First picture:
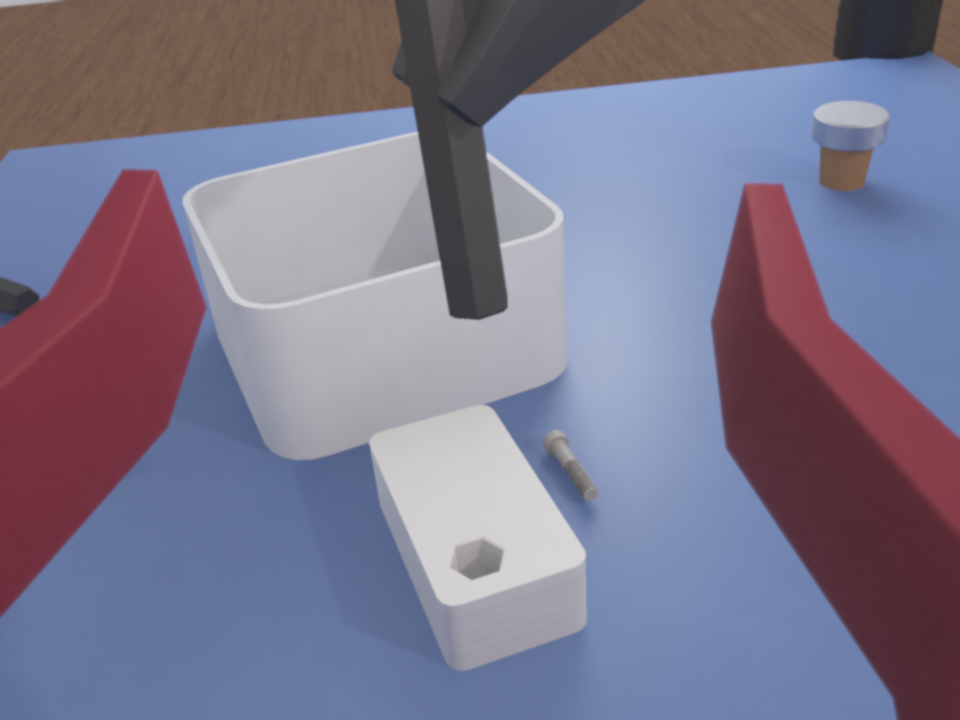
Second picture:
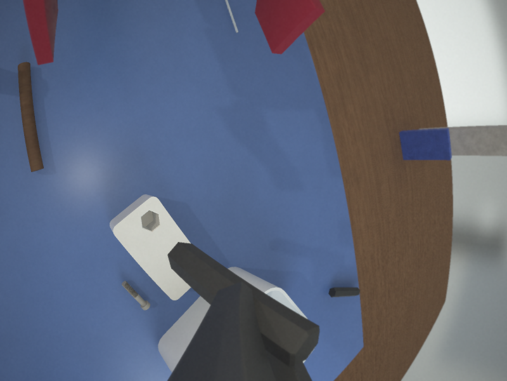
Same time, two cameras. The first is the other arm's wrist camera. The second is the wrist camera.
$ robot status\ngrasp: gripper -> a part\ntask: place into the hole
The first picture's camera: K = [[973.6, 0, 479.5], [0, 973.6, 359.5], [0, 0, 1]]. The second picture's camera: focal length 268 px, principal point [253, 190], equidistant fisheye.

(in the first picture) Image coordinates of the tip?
[479, 310]
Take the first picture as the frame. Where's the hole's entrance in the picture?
[476, 557]
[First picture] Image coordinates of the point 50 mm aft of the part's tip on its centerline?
[441, 69]
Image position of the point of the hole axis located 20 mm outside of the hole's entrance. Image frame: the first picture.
[470, 498]
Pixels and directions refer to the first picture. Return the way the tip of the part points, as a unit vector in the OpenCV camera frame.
[0.15, 0.91, 0.38]
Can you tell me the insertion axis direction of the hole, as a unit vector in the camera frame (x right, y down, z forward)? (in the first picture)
[0.07, 0.83, 0.56]
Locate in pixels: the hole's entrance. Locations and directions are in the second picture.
[150, 220]
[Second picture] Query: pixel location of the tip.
[180, 254]
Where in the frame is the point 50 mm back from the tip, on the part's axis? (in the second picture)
[259, 316]
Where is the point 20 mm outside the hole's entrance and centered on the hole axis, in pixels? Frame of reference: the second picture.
[158, 225]
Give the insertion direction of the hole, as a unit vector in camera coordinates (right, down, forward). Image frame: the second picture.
[-0.59, -0.05, 0.81]
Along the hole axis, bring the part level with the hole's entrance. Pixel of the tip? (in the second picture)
[143, 226]
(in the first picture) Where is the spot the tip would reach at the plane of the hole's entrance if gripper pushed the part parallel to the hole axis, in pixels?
[499, 550]
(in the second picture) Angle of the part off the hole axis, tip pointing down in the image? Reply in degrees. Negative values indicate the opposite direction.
-10
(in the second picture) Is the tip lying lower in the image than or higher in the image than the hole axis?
Lower
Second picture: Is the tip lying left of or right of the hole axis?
Left
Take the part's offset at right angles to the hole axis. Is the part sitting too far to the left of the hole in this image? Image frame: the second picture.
Yes
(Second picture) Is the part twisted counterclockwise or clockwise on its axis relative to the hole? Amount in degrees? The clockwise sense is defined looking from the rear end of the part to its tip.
Counterclockwise, 9 degrees
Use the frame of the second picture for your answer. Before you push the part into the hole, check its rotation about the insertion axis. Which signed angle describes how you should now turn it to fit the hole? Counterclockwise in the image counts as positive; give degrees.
-9°
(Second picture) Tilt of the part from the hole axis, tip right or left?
Left
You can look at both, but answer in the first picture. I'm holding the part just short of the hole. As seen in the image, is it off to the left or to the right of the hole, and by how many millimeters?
To the right, 6.0 mm
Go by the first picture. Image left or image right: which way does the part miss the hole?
Image right
